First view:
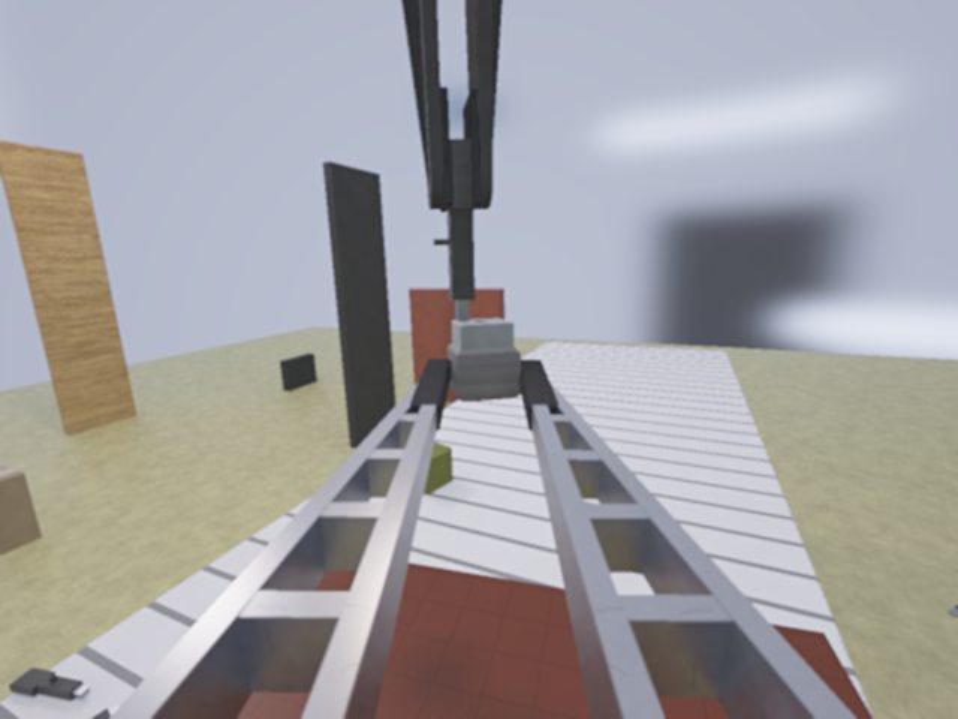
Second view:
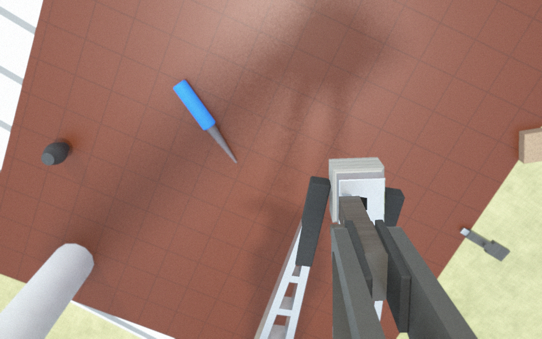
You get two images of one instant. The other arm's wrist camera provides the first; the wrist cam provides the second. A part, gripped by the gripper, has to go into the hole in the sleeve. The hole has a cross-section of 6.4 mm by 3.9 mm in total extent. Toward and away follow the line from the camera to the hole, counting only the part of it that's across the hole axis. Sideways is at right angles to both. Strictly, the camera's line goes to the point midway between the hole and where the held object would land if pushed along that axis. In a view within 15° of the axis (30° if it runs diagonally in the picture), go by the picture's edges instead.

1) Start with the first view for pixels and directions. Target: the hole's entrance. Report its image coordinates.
[481, 321]
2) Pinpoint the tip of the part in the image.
[462, 320]
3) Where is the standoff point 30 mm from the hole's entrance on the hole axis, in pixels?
[478, 224]
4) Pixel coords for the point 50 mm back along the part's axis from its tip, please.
[458, 157]
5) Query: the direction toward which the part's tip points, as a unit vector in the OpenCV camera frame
[0.02, 0.99, 0.16]
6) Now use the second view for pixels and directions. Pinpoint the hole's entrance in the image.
[361, 204]
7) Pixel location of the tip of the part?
[346, 199]
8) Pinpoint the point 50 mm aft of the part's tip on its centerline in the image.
[372, 270]
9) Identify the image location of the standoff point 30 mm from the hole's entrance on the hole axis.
[378, 240]
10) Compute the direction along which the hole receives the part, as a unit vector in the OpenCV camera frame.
[0.03, -0.29, 0.96]
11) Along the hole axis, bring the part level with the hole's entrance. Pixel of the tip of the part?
[346, 199]
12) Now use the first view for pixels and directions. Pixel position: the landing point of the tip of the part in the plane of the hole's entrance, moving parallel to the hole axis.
[462, 321]
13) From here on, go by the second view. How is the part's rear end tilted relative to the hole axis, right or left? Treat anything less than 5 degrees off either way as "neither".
neither
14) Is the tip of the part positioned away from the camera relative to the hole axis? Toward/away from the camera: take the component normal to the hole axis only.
No
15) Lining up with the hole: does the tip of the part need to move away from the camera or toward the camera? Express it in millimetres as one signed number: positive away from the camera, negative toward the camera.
3.8
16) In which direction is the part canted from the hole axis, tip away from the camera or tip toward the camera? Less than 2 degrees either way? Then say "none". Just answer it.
none
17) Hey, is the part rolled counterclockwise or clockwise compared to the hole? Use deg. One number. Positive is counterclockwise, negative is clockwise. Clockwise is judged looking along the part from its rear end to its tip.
0
